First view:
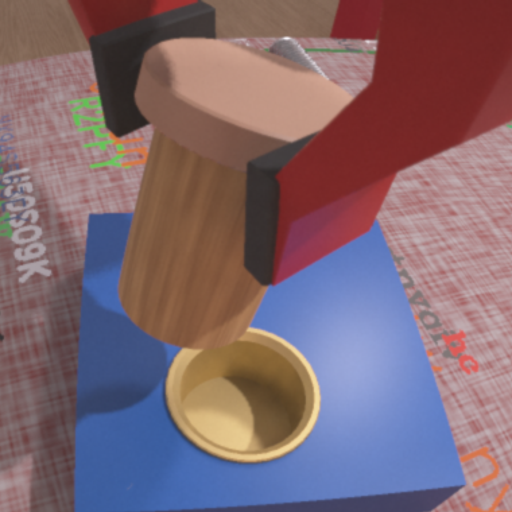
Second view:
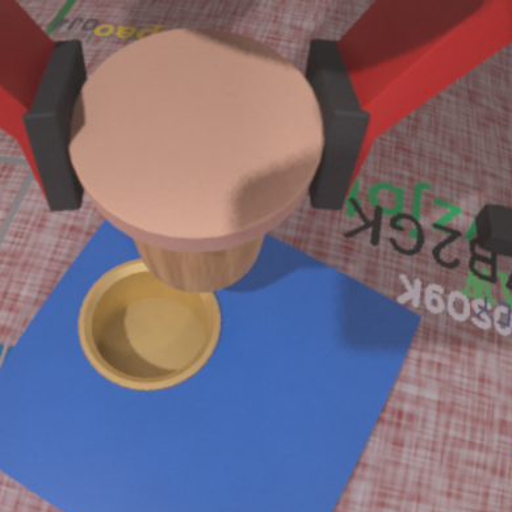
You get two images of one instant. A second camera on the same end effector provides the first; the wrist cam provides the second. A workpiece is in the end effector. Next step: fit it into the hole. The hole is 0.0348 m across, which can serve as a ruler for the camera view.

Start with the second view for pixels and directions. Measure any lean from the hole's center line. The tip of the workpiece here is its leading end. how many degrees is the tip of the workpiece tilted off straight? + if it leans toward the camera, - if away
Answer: -12°
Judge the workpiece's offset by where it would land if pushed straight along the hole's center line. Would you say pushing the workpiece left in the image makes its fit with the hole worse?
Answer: No
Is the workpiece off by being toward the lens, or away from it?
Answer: Away from the lens, 10 mm.
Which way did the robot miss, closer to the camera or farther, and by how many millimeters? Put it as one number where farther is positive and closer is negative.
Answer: +10 mm
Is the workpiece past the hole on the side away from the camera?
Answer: Yes
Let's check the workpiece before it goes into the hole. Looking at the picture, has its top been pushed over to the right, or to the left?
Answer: Left
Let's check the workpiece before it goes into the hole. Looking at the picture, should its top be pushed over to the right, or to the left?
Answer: Right
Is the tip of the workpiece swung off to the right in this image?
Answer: Yes.
